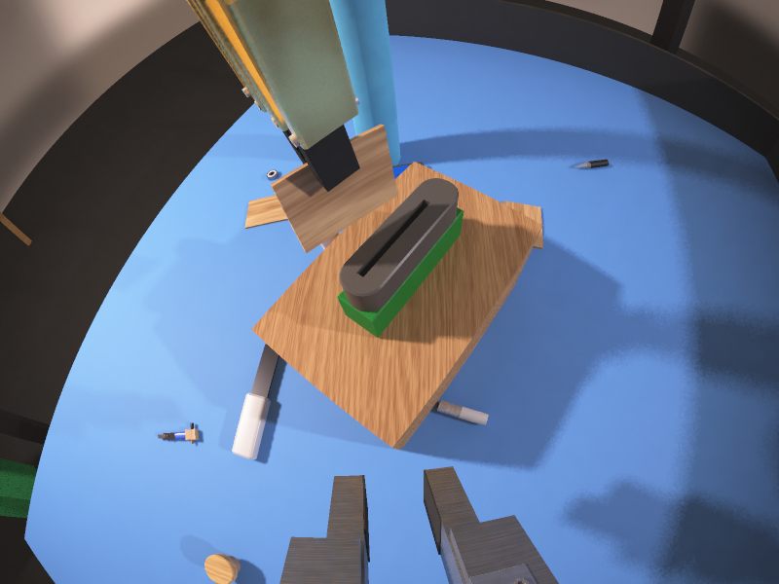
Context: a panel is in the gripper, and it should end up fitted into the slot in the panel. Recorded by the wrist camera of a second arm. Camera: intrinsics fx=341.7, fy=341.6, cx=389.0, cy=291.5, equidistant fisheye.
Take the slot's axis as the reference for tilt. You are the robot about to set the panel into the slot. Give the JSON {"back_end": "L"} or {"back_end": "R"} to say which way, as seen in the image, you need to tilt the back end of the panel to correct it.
{"back_end": "R"}
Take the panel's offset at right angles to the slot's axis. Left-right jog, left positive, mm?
-22.2 mm
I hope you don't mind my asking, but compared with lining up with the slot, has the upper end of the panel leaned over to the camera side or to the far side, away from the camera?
Far side
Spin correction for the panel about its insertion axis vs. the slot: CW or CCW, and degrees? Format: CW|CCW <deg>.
CCW 15
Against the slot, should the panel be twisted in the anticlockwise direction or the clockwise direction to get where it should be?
anticlockwise
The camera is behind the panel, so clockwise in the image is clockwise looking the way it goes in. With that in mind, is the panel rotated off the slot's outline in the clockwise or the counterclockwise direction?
It's rotated off in the clockwise direction.
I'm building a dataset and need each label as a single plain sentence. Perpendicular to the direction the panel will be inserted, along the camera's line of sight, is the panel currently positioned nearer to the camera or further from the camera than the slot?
It is positioned further from the camera.
